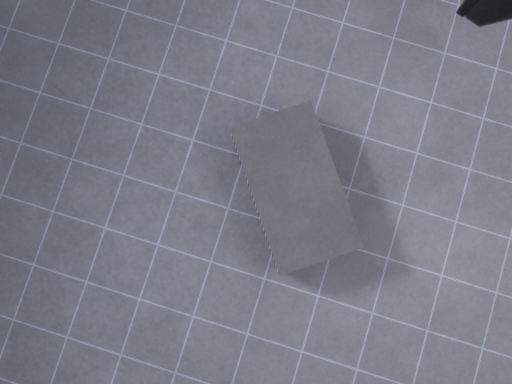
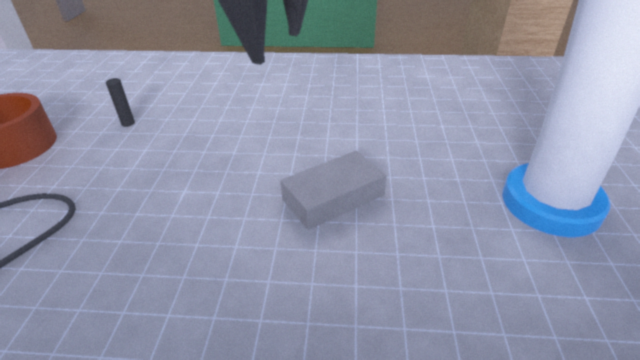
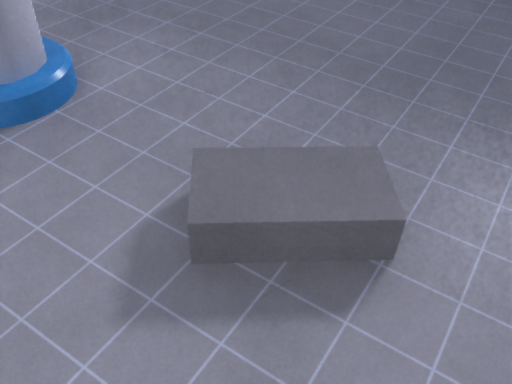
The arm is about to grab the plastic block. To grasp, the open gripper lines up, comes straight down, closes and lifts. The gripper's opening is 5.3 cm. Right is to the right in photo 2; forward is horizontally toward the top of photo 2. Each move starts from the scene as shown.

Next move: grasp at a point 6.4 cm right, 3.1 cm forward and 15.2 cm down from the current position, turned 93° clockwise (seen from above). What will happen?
A finger hits the plastic block on the way in.

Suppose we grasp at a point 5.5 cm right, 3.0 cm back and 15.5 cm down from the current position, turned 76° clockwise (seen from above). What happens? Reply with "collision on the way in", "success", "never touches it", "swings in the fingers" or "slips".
collision on the way in

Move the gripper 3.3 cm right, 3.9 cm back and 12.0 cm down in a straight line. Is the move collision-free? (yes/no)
yes

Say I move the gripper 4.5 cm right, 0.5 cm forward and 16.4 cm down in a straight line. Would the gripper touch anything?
Yes
